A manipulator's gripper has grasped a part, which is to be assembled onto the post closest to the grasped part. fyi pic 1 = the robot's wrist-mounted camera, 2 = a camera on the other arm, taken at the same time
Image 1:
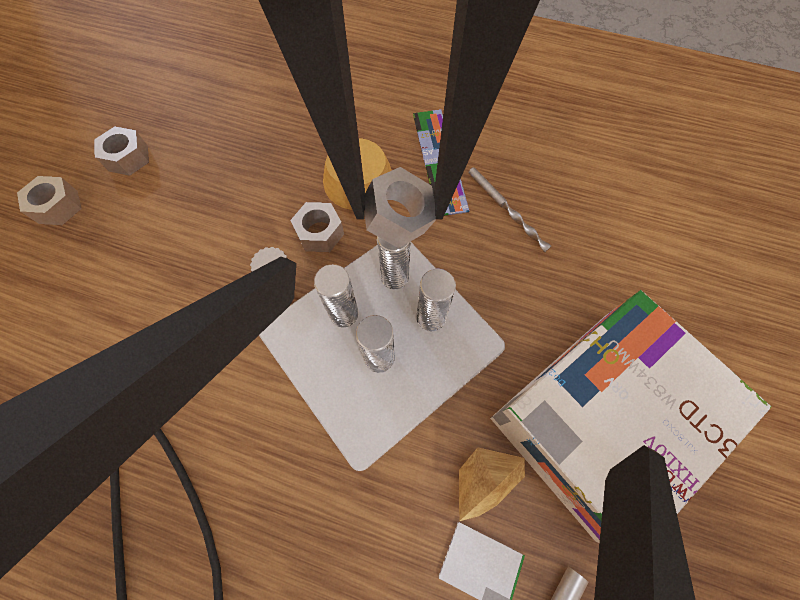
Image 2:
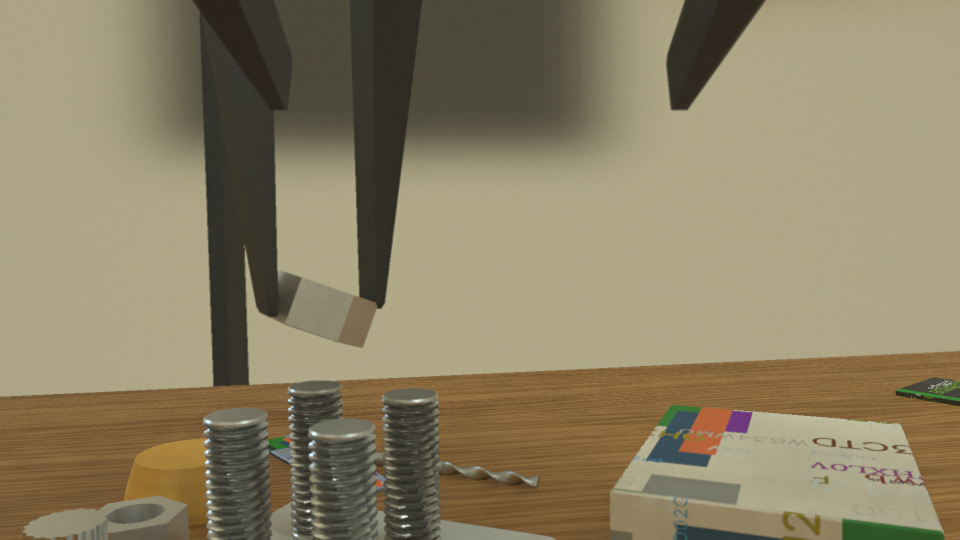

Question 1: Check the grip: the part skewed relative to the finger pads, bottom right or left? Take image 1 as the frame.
left

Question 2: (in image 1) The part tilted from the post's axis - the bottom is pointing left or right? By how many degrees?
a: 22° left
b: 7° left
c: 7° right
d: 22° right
a

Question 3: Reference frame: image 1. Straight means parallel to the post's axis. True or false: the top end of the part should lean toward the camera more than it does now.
False

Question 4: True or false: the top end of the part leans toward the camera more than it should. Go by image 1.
True
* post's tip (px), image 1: (393, 236)
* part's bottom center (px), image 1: (393, 216)
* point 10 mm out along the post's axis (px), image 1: (393, 224)
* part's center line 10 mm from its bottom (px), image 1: (402, 203)
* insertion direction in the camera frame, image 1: [0.00, 0.38, 0.93]
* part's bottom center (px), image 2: (313, 331)
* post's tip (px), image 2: (315, 385)
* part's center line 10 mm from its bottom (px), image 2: (325, 298)
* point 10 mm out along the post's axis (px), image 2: (314, 351)
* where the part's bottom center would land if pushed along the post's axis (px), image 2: (315, 385)
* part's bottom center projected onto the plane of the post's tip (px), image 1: (393, 236)
